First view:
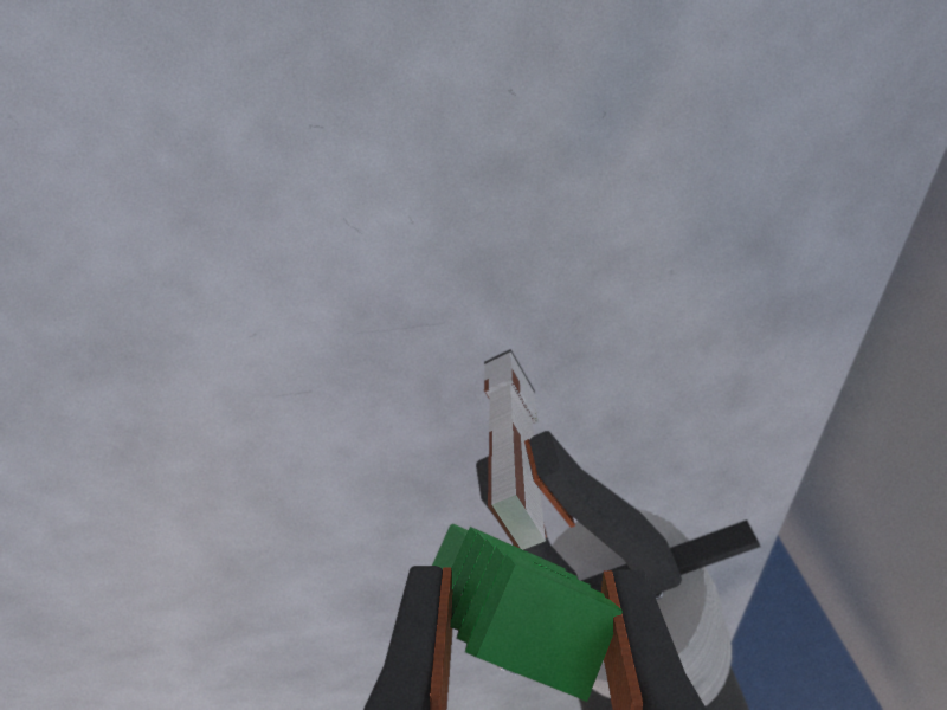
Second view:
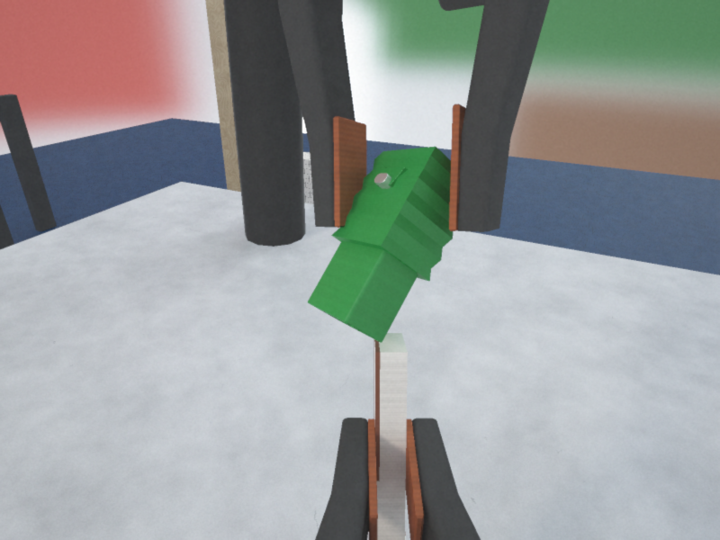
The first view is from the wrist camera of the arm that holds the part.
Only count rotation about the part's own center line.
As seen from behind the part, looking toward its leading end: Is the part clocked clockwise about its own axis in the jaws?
yes
